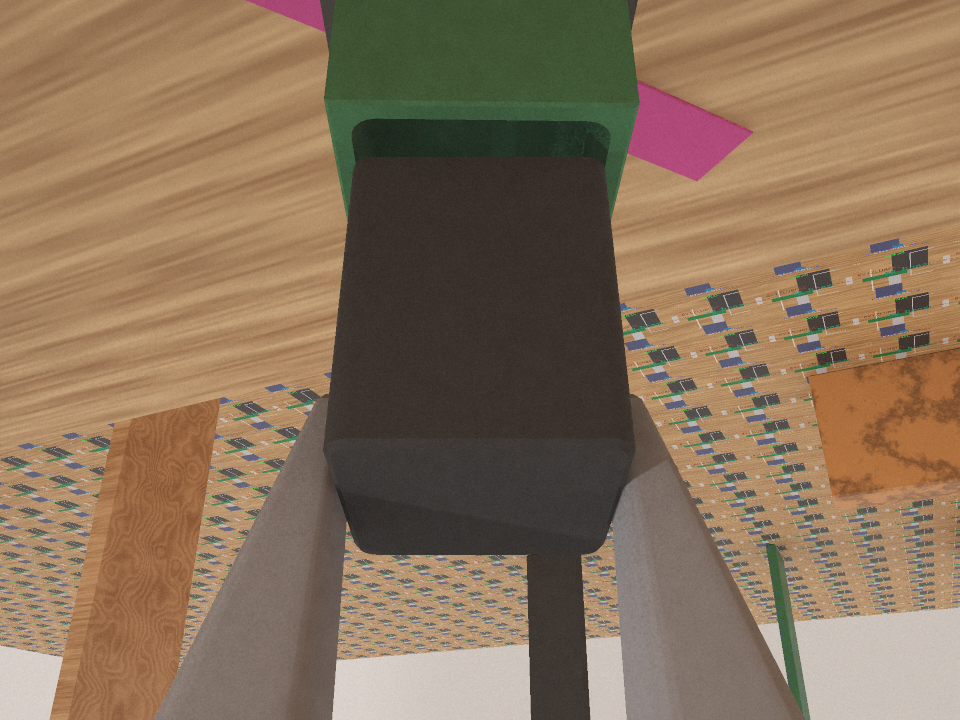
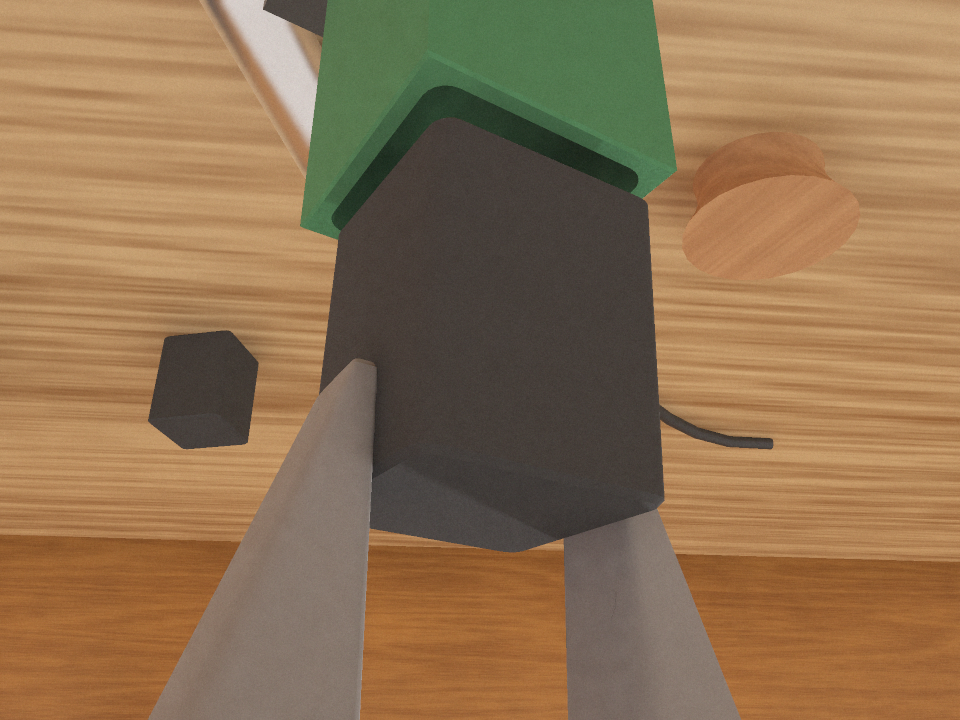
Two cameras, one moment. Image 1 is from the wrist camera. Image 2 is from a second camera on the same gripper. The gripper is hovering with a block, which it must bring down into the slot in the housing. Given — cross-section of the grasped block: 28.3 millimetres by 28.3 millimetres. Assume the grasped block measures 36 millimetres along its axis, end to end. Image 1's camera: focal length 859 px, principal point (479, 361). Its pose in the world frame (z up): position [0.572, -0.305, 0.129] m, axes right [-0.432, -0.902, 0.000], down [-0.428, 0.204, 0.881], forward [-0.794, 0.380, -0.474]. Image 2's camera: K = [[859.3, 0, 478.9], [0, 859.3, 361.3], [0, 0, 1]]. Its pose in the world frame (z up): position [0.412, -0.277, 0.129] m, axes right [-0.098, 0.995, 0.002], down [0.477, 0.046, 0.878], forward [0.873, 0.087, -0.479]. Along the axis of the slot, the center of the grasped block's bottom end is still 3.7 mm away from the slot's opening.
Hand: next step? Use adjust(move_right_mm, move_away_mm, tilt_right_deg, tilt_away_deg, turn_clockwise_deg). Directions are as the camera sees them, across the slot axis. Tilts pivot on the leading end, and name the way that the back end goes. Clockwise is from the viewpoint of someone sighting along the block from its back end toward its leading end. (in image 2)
adjust(-0.9, 1.4, 2, -3, 1)
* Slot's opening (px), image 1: (479, 204)
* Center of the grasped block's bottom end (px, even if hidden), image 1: (479, 236)
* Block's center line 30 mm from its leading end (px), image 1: (479, 455)
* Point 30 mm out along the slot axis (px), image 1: (479, 425)
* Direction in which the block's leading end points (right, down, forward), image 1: [0.00, -0.84, 0.54]
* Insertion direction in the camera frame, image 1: [0.00, -0.88, 0.47]
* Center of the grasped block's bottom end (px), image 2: (487, 218)
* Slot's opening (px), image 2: (480, 202)
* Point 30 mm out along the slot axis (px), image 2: (481, 422)
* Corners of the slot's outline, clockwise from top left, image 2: (436, 77), (649, 177), (511, 291), (323, 225)
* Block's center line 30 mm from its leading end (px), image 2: (478, 455)
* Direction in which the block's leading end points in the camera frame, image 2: [0.04, -0.90, 0.42]
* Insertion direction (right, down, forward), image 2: [0.00, -0.88, 0.48]
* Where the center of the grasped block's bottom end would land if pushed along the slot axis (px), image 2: (487, 194)
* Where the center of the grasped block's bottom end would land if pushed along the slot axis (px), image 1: (479, 212)
